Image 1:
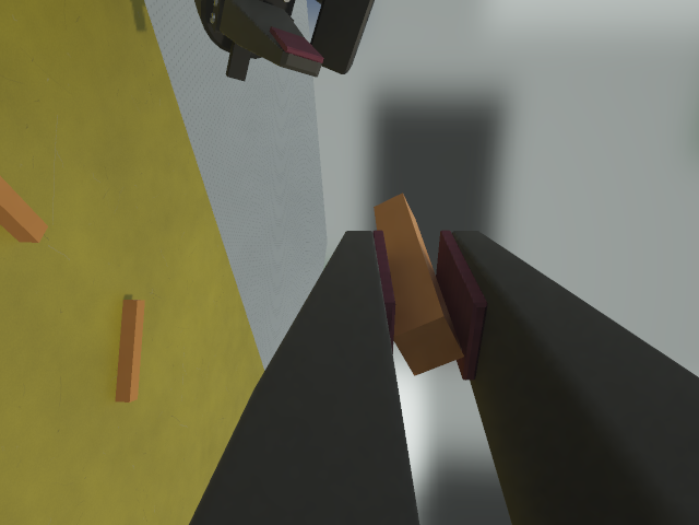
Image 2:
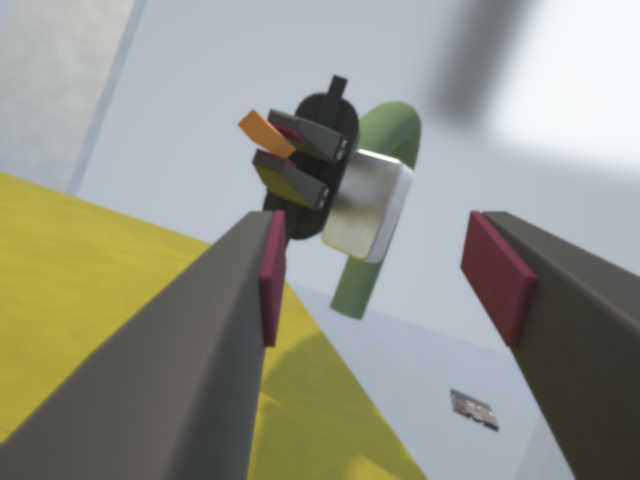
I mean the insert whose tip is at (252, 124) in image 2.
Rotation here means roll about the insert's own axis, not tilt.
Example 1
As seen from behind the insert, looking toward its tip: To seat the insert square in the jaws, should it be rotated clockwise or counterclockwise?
clockwise
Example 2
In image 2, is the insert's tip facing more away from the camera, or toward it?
toward
